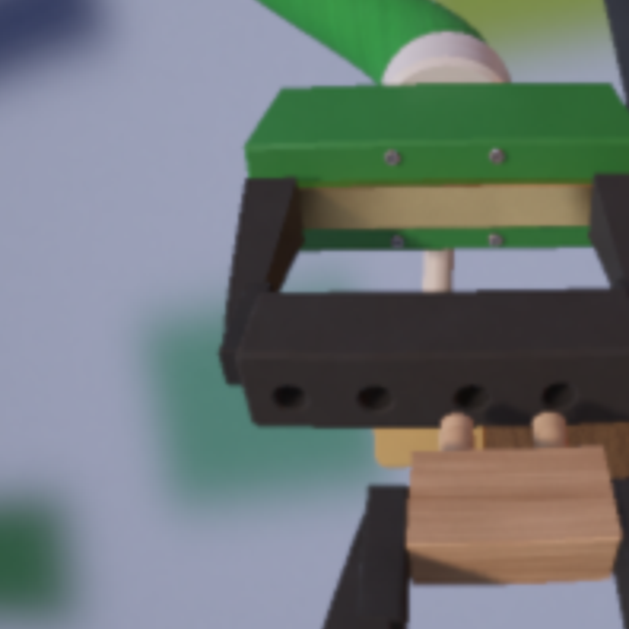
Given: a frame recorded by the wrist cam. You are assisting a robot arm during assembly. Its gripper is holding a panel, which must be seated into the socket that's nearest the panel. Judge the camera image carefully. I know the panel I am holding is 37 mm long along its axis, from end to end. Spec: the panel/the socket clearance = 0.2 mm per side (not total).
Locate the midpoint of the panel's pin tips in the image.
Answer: (503, 423)

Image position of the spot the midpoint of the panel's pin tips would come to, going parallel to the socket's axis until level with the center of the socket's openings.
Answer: (500, 395)

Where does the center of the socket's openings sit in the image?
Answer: (516, 398)

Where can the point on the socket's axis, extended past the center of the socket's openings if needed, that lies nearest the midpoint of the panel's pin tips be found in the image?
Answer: (519, 425)

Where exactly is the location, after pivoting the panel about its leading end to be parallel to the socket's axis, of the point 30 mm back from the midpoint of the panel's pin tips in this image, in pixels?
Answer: (512, 536)

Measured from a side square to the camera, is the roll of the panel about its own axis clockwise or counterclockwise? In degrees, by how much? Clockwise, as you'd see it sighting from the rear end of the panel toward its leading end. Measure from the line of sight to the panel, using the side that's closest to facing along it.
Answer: Clockwise, 5°

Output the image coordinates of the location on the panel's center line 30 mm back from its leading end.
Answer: (511, 536)

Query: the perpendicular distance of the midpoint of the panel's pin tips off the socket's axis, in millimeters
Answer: 3.6 mm
